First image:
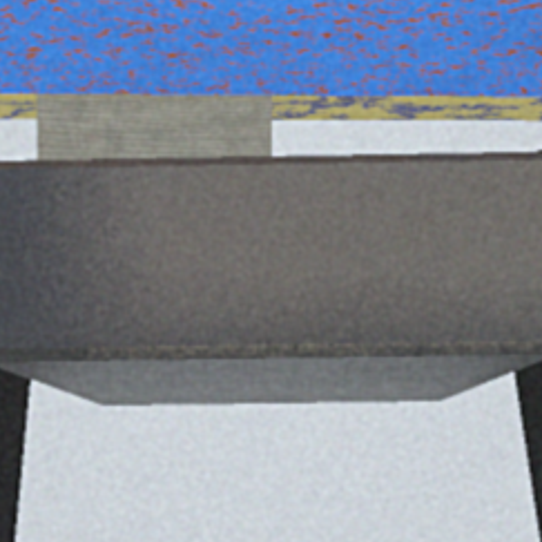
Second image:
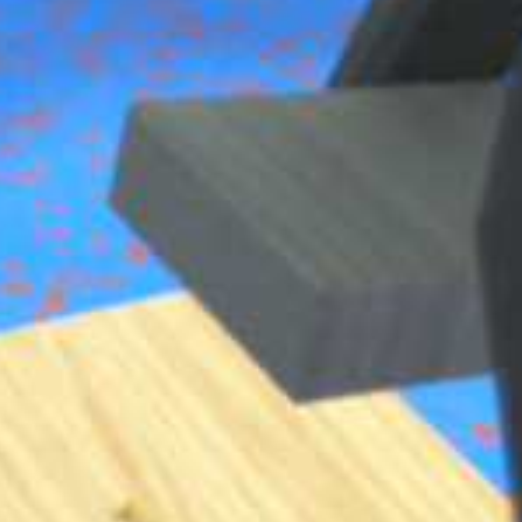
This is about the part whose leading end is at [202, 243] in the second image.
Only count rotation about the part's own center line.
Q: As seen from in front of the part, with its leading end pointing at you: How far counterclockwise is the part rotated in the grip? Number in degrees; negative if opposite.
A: 1
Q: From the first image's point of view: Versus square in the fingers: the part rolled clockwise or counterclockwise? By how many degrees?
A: clockwise, 1°
